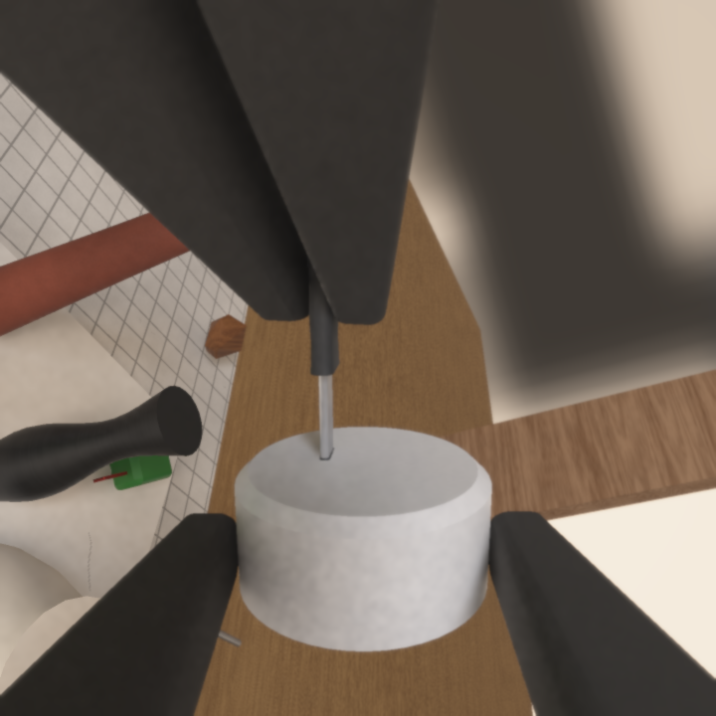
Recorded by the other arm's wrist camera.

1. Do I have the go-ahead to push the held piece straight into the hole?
Yes. It's lined up and straight, so guide it straight in.

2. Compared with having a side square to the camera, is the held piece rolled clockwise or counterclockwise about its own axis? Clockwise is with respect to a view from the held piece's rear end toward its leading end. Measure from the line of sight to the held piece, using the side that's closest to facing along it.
Clockwise

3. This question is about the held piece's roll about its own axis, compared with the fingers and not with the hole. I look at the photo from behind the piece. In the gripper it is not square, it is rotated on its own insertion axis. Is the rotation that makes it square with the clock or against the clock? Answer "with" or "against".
with

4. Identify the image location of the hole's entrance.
x=327, y=453

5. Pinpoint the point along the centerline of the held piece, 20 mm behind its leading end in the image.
x=324, y=311

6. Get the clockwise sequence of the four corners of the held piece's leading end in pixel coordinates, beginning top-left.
x=325, y=445, x=333, y=445, x=328, y=458, x=319, y=458

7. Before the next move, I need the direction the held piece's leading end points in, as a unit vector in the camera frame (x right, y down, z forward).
[0.01, 0.97, 0.23]

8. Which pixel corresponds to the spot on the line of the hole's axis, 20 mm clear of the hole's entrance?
x=324, y=312

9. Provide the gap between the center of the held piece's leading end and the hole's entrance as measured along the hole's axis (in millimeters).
0 mm

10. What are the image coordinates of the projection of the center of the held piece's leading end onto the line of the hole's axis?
x=327, y=452

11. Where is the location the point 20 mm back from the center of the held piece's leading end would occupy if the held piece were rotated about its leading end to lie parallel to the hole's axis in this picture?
x=324, y=311

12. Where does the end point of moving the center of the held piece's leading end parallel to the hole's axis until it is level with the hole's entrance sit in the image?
x=327, y=452
